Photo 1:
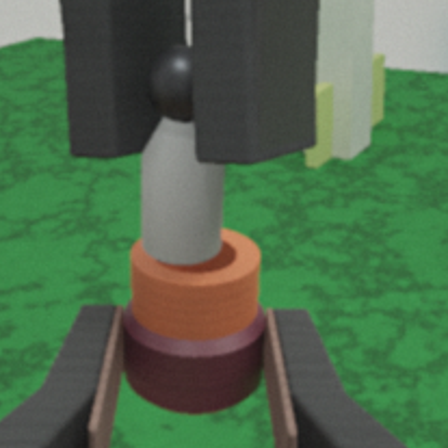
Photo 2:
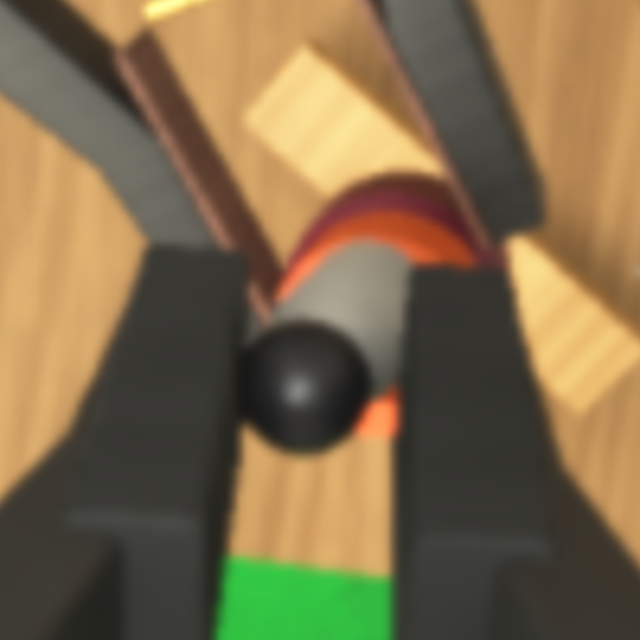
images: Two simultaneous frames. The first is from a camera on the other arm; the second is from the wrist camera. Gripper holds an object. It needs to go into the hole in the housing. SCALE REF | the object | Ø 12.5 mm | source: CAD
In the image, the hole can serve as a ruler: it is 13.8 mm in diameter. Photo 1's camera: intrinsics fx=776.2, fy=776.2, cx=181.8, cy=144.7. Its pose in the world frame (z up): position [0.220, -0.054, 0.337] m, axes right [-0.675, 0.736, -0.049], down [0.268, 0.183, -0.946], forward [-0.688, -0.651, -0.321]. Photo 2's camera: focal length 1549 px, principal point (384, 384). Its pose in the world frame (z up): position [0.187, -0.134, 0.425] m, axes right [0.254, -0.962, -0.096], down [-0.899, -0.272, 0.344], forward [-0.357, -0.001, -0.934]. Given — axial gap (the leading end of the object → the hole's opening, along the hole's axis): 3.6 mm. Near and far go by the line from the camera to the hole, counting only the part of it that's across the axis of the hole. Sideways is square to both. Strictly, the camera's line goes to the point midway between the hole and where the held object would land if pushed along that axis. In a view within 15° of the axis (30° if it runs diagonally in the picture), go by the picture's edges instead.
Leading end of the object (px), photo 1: (181, 245)
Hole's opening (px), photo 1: (195, 253)
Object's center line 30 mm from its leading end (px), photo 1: (185, 62)
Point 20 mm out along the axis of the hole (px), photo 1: (197, 137)
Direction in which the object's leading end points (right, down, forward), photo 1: [-0.02, 0.92, 0.39]
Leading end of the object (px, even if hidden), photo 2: (369, 302)
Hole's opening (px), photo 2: (376, 339)
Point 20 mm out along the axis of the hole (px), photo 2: (340, 414)
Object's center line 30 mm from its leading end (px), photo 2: (293, 400)
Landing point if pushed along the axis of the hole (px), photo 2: (375, 290)
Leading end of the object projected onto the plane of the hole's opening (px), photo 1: (181, 266)

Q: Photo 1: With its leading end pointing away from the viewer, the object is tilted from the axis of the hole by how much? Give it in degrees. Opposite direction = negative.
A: 3.6

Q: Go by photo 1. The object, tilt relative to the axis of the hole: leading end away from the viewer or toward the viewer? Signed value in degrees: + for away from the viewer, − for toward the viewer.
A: 3.6

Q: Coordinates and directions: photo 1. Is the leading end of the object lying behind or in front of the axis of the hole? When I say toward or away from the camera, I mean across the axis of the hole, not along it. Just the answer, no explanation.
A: In front

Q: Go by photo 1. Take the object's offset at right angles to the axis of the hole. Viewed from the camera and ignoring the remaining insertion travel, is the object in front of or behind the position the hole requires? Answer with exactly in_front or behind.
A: in_front
